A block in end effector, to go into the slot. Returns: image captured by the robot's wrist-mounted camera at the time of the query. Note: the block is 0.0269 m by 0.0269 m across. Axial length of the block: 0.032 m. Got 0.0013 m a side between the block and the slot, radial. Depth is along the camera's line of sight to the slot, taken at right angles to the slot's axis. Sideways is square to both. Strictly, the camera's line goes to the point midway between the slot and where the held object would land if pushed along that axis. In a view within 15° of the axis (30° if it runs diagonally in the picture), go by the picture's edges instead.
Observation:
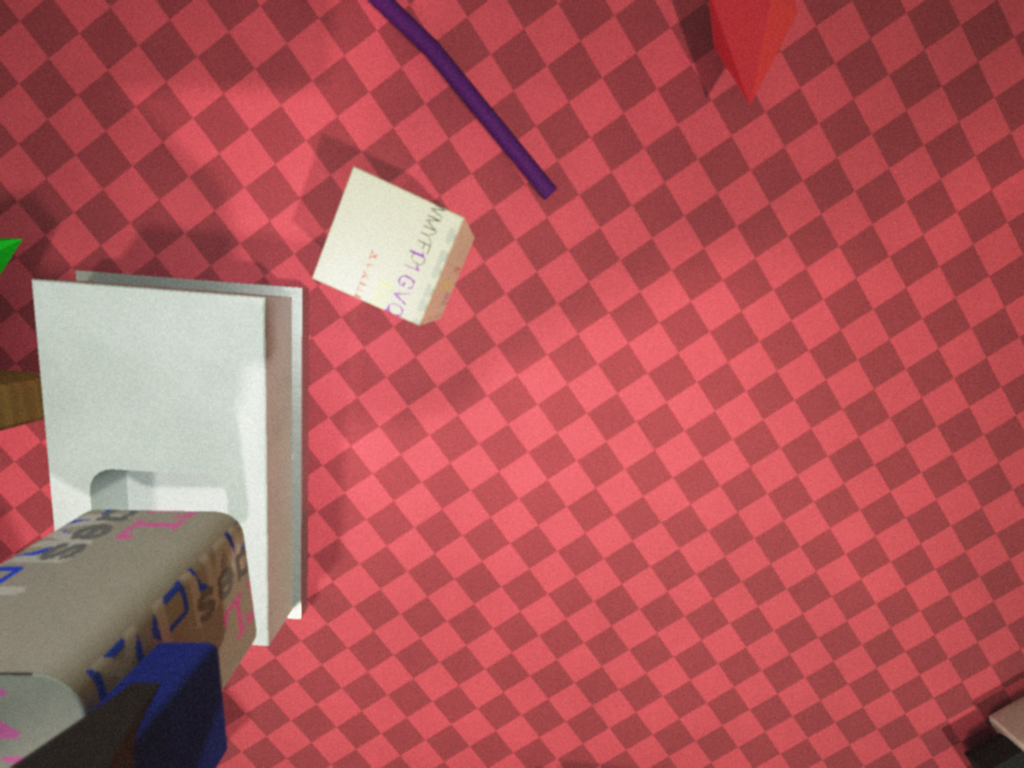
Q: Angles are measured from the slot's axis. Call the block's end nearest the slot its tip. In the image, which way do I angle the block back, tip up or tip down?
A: Tip down
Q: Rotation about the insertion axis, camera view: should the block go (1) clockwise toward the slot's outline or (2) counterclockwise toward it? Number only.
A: 1
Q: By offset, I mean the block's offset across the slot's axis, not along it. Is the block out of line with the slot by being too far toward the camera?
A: Yes
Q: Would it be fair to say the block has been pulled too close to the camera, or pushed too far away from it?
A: pulled
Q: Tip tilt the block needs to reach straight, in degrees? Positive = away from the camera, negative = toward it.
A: +3°
